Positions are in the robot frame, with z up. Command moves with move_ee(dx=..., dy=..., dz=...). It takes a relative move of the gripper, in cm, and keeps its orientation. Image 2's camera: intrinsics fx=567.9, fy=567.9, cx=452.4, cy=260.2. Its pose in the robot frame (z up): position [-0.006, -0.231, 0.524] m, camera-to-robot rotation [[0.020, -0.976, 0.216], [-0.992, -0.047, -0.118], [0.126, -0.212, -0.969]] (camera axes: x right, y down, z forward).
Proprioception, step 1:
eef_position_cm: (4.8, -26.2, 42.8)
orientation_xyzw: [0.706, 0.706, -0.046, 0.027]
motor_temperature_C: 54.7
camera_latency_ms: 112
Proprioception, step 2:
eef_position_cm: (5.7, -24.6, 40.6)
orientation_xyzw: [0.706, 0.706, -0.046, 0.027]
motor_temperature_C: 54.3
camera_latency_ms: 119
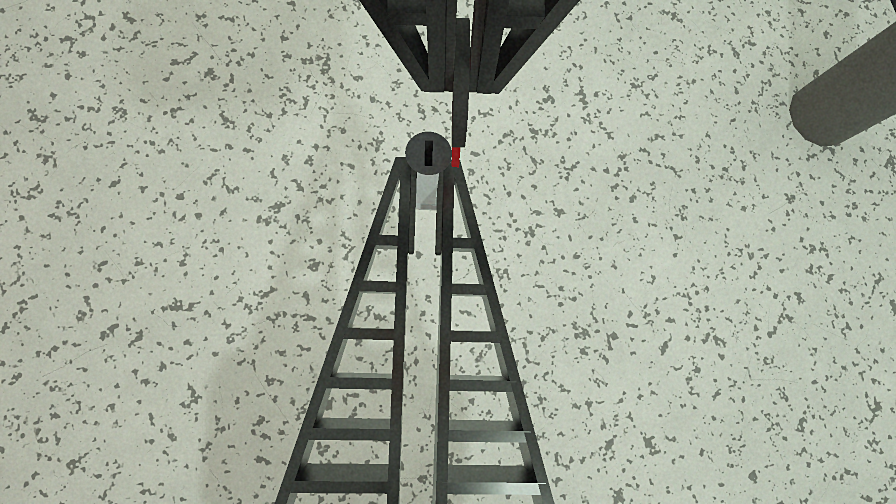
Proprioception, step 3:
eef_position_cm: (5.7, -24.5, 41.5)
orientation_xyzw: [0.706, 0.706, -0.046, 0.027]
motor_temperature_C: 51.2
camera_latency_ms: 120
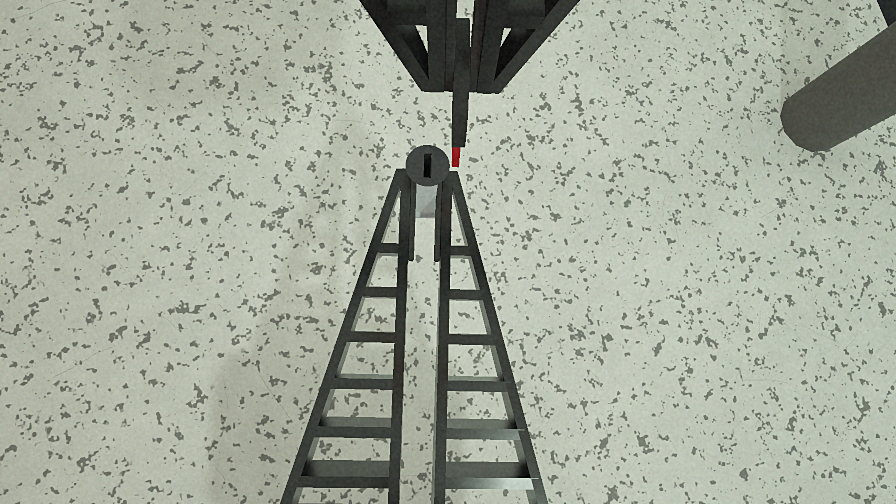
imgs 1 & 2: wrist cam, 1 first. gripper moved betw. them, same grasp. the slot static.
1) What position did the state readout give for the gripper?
(5.7, -24.5, 41.5)

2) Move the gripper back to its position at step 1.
move_ee(dx=-0.9, dy=-1.7, dz=1.3)
